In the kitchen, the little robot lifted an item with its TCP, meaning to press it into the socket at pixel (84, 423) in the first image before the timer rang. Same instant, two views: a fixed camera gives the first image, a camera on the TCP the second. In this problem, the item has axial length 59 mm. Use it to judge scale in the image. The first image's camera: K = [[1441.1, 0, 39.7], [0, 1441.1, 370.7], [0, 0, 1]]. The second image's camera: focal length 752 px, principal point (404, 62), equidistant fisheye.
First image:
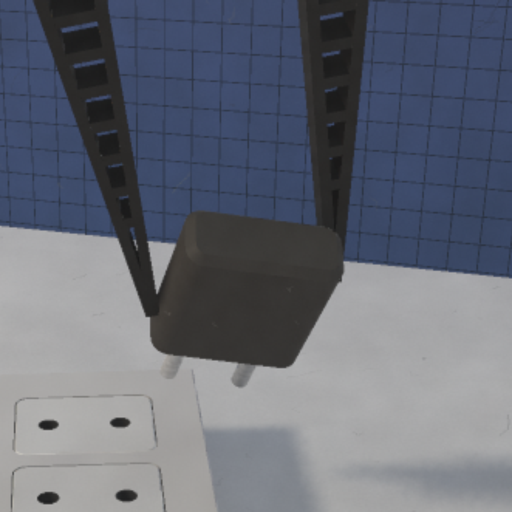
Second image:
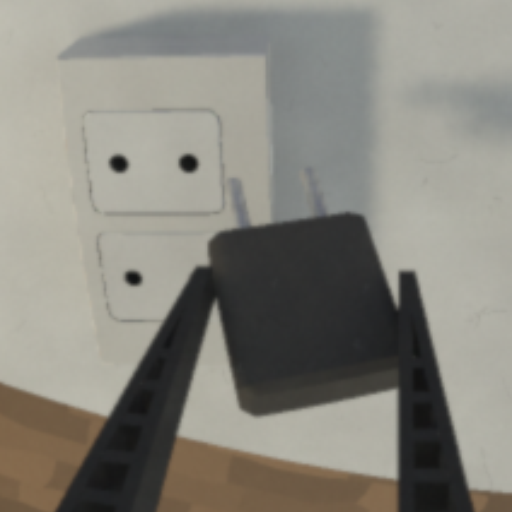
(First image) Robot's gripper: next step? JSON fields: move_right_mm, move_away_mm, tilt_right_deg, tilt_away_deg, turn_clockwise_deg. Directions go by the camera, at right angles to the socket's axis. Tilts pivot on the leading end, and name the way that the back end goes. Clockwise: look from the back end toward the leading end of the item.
{"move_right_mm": -31.3, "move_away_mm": -2.8, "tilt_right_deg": -12, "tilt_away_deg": 29, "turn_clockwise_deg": 0}
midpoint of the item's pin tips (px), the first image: (203, 377)
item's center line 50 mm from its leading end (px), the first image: (256, 263)
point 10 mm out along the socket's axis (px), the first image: (83, 390)
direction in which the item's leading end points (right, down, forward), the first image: [-0.15, 0.53, 0.83]
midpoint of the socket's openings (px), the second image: (153, 163)
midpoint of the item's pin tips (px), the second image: (270, 176)
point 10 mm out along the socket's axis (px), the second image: (147, 178)
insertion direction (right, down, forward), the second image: [-0.15, -0.24, 0.96]
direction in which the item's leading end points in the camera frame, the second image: [-0.30, -0.67, 0.68]
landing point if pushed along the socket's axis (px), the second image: (271, 158)
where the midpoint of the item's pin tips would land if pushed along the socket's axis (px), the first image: (202, 418)

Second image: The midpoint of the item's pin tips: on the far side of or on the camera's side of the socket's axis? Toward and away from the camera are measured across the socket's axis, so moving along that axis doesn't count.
camera's side

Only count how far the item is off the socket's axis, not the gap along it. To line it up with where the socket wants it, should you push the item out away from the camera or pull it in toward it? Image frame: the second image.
Push out
